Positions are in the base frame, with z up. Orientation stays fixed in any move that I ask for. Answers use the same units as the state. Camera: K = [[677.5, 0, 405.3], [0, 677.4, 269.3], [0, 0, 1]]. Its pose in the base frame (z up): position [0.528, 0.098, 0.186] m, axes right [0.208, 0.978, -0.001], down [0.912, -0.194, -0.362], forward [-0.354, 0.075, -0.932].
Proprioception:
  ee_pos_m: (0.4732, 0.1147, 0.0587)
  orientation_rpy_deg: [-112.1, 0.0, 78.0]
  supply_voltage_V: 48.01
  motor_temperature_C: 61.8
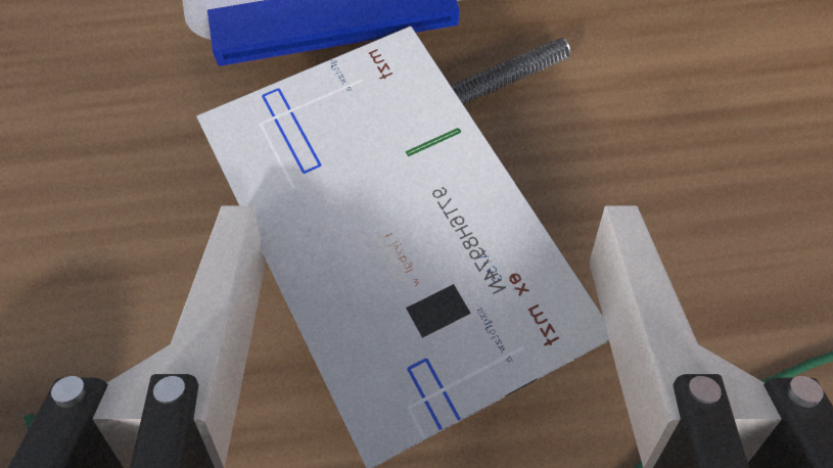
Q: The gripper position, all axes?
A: (0.4732, 0.1147, 0.0587)
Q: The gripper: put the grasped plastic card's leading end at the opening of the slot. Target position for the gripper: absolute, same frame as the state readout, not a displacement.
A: (0.4646, 0.1236, 0.0576)
